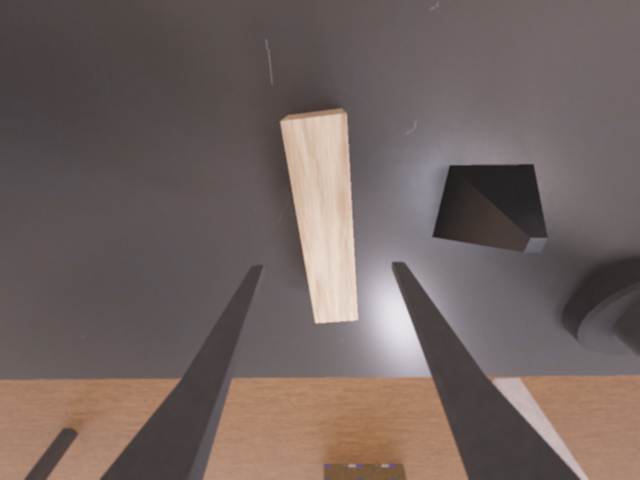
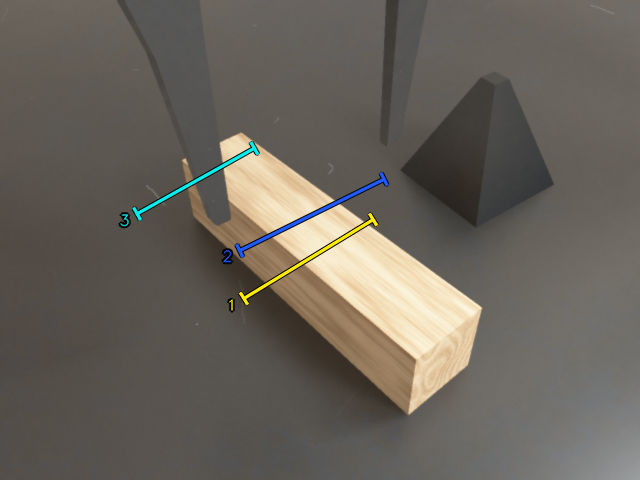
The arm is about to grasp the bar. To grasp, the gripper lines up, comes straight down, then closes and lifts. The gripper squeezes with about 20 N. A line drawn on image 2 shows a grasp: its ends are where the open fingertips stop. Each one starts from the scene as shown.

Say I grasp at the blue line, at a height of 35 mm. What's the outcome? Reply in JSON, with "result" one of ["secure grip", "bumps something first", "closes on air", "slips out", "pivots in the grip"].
{"result": "closes on air"}

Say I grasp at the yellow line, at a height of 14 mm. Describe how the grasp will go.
It's held firmly, and lifts cleanly.
